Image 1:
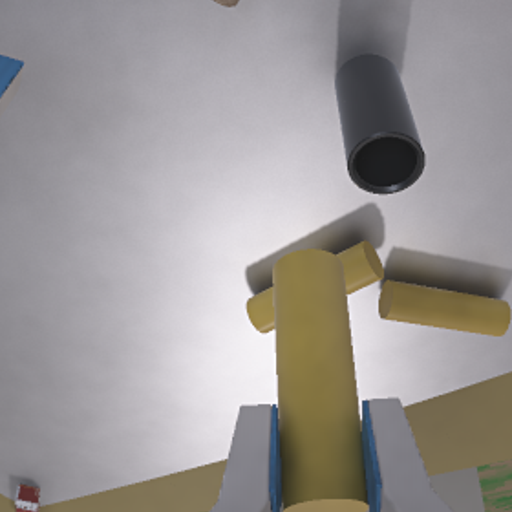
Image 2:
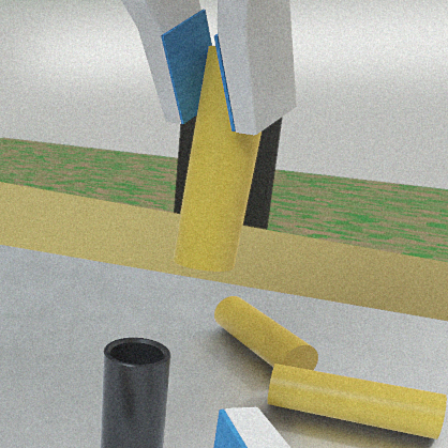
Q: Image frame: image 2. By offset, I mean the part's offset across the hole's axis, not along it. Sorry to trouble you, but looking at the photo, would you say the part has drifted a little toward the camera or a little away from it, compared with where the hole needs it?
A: toward
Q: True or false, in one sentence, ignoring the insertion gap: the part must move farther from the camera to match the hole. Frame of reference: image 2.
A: True, it must move farther from the camera.
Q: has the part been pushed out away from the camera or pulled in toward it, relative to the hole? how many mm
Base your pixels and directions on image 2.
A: pulled in toward the camera, 14.8 mm
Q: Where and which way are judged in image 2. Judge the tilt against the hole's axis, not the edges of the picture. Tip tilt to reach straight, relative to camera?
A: 6° away from the camera.
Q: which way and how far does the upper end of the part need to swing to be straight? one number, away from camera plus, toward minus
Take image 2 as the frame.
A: -6°
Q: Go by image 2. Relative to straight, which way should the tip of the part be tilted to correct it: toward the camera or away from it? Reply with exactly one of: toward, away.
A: away
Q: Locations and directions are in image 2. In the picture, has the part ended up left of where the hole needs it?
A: No
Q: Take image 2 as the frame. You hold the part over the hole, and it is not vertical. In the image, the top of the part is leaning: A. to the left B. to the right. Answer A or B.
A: B
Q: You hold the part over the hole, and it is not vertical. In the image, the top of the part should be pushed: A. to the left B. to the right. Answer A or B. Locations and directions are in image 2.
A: A
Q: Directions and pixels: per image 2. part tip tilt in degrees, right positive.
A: -5
